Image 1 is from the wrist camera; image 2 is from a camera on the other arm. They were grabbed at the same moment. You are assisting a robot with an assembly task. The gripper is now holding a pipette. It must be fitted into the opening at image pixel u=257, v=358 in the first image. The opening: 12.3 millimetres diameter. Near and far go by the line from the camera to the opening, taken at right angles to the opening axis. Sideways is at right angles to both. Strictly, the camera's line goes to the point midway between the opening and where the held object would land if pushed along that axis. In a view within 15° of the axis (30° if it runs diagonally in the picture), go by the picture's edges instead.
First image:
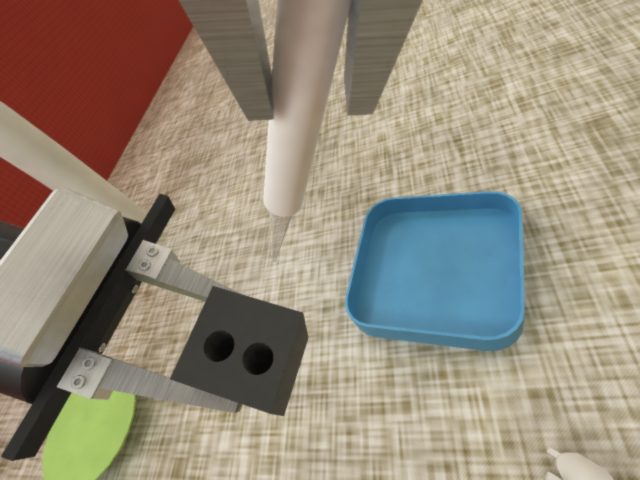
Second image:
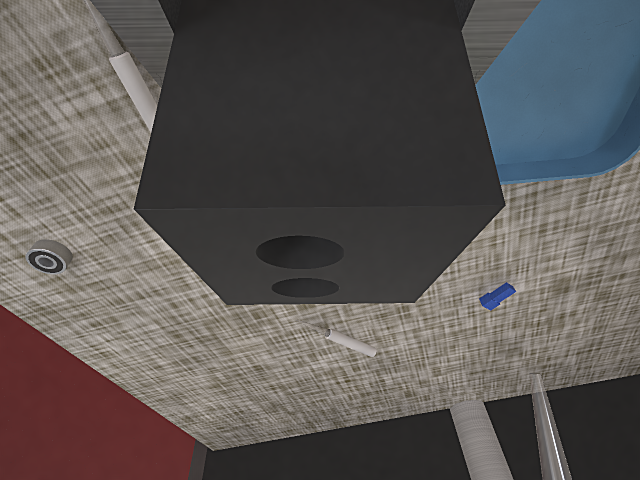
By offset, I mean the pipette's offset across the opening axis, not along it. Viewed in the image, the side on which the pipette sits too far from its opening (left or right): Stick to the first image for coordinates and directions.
Right
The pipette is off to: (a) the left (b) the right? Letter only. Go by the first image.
b
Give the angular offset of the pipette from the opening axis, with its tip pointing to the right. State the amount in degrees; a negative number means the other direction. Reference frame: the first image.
-10
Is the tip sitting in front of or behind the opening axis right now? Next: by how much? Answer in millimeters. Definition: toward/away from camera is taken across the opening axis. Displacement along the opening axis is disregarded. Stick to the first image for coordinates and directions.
27 mm behind
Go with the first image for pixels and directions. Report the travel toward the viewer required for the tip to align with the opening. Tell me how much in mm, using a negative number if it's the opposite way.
27
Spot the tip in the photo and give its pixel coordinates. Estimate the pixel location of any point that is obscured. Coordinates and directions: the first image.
[273, 260]
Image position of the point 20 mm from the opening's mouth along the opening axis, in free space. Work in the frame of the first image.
[247, 348]
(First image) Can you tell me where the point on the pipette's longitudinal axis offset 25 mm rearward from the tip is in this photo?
[278, 230]
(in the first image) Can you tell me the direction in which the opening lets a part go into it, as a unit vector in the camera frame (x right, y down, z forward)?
[0.02, 0.45, 0.89]
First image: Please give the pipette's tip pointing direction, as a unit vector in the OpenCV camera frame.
[-0.17, 0.46, 0.87]
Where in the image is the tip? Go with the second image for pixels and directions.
[534, 373]
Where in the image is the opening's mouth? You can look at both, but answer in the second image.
[305, 288]
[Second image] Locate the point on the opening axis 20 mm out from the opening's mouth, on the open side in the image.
[304, 410]
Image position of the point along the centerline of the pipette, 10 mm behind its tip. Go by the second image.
[550, 445]
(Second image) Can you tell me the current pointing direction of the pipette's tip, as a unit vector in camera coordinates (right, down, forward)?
[-0.08, -0.97, 0.24]
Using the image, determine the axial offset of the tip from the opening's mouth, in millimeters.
15
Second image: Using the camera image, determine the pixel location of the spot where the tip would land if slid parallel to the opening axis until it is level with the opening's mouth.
[512, 279]
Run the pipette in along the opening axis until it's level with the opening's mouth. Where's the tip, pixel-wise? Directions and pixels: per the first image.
[278, 274]
